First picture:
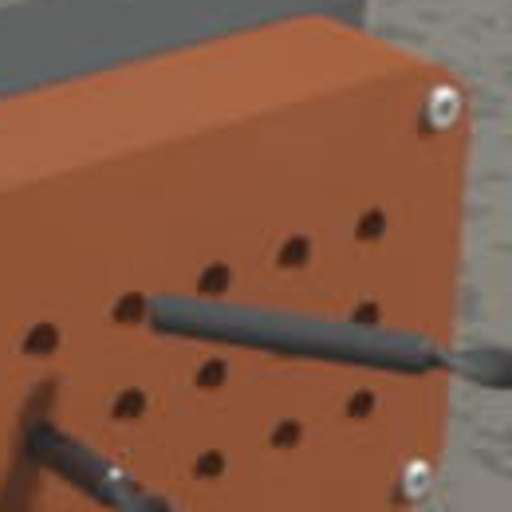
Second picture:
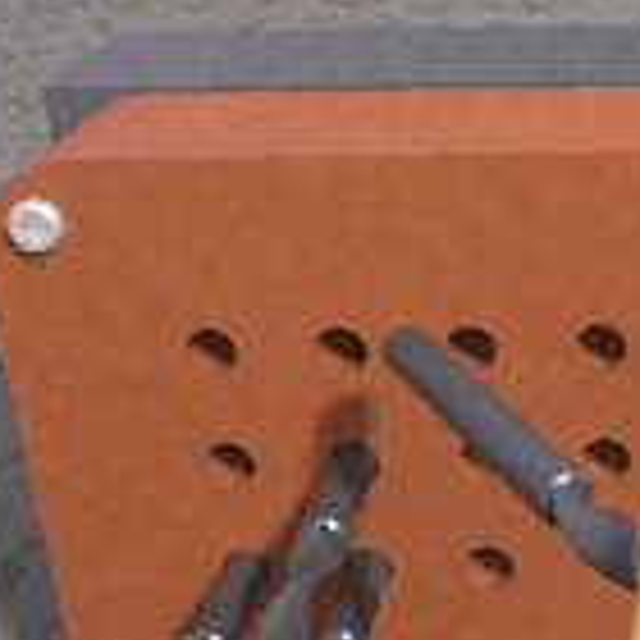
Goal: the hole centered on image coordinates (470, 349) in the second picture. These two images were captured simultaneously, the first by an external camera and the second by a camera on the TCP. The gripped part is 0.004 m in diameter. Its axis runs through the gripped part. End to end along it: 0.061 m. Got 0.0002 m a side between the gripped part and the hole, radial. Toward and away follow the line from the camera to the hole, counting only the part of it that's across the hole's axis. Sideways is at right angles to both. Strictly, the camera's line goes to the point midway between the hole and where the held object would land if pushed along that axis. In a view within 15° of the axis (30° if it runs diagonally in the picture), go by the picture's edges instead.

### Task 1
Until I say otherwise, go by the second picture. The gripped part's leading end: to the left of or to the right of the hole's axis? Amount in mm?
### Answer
5.1 mm left
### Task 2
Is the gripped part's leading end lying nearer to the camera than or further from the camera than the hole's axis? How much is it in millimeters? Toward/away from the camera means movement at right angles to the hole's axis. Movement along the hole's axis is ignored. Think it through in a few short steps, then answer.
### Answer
The second picture: leading end at x=404, y=346, hole at x=470, y=349
The first picture: leading end at x=153, y=312, hole at x=129, y=312
Let g be the gap along the axis, d the offset away from the second picture's camera, and s the offset to the right in the second picture
s ≈ -5.1 mm
In the second picture it looks 1.3 mm out along the axis: 0.47 g + 0.88 d + 0.04 s = 1.3
In the first picture it looks 2.0 mm out along the axis: 0.72 g + 0.19 d + 0.67 s = 2.0
Solving: g = 8.2 mm, d = -2.7 mm
Final answer: 2.7 mm nearer
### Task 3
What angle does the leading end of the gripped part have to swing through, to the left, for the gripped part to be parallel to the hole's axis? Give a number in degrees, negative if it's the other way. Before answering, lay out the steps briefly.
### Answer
Leading end at x=404, y=346
30 mm back along its center line: x=590, y=522
If it were straight, that would be at x=311, y=568
The difference has a component of 247.2 px to the right
At about 16.3 px/mm, that's 247.2 / 16.3 = 15.2 mm
Its rear end leans asin(15.2 / 30) = 30° that way, so its leading end points to the left
Final answer: -30
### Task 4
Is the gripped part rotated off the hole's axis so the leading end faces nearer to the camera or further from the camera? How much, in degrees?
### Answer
14° further
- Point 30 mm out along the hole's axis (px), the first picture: x=330, y=428
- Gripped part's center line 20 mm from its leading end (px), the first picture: x=353, y=344
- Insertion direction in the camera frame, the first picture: [-0.64, -0.37, 0.67]
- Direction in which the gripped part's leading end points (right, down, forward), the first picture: [-0.96, -0.16, 0.25]
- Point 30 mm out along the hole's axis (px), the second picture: x=404, y=552
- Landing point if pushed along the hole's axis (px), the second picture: x=423, y=302
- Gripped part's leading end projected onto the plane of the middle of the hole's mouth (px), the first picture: x=101, y=282
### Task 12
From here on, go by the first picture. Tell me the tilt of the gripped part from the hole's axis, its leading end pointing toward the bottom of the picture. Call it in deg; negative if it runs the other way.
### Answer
+20
